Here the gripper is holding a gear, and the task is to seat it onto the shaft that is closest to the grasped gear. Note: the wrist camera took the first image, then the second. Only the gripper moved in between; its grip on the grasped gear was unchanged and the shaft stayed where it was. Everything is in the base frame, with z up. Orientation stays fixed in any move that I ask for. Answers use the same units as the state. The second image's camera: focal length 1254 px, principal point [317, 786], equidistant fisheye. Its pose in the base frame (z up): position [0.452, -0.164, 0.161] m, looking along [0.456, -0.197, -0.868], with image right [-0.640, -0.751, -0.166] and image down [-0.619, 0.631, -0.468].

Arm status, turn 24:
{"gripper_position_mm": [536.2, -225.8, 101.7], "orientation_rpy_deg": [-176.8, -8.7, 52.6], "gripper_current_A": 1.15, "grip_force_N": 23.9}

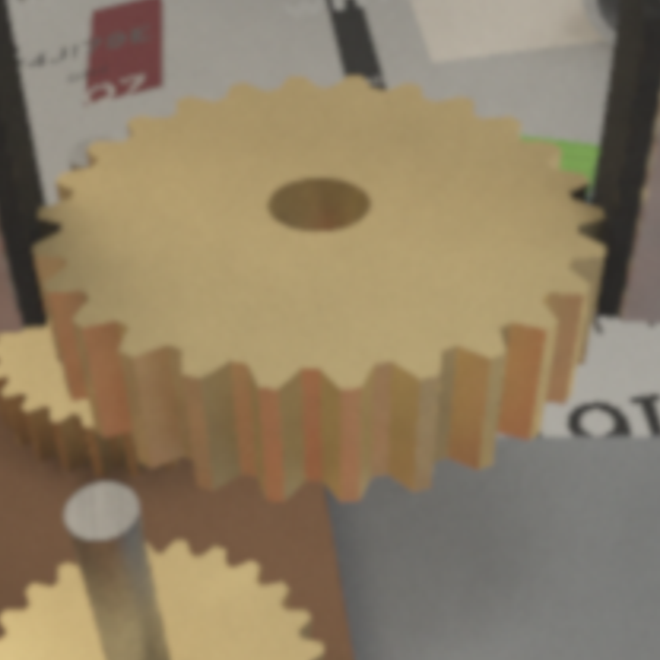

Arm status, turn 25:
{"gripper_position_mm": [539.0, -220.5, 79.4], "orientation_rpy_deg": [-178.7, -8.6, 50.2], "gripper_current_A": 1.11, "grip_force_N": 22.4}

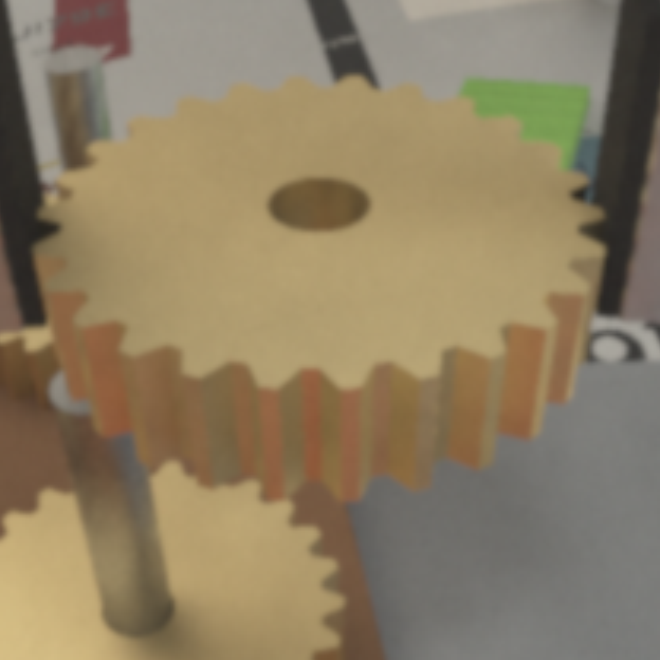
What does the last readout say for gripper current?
1.11 A
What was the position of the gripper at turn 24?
[536.2, -225.8, 101.7]
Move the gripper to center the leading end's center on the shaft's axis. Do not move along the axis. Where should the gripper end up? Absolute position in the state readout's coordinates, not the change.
[555.0, -200.9, 83.2]
